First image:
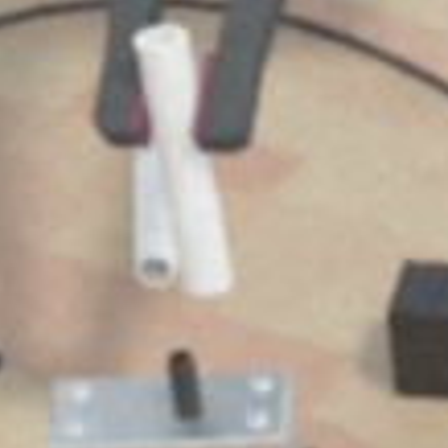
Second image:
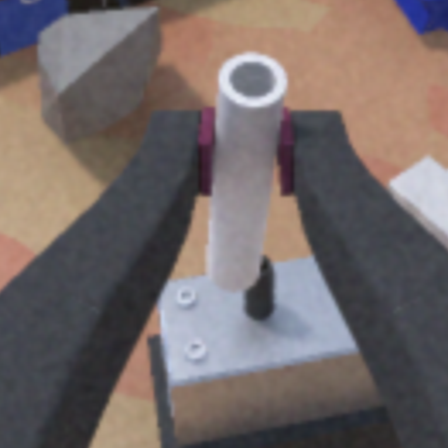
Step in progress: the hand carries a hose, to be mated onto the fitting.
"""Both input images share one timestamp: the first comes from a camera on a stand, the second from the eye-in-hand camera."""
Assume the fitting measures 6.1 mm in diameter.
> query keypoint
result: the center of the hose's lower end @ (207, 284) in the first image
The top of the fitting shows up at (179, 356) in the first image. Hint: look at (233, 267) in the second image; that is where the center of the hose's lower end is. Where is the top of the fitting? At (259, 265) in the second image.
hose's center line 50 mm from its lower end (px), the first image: (161, 42)
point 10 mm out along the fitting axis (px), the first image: (172, 314)
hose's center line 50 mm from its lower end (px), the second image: (252, 83)
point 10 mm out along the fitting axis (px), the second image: (259, 231)
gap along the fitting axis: 11.3 mm
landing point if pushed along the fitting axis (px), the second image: (233, 305)
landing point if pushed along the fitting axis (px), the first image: (215, 331)

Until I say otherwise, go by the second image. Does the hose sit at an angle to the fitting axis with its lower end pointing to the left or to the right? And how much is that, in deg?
left, 4 degrees

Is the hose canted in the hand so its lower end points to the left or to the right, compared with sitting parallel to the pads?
left

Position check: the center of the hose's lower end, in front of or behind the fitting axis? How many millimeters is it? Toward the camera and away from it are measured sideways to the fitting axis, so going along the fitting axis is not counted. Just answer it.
in front, 8.5 mm

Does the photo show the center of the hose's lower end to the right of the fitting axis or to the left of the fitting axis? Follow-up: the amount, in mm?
left, 4.8 mm

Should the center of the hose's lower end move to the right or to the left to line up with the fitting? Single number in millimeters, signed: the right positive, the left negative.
4.8

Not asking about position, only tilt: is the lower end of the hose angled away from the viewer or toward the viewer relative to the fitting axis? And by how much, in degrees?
away, 6 degrees

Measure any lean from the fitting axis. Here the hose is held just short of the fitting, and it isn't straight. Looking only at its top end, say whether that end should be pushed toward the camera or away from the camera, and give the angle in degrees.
Away from the camera, 6°

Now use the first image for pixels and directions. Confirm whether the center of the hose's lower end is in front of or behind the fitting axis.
behind

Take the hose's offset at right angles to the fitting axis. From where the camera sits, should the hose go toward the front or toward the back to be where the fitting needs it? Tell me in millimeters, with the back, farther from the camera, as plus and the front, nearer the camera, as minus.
-6.3 mm
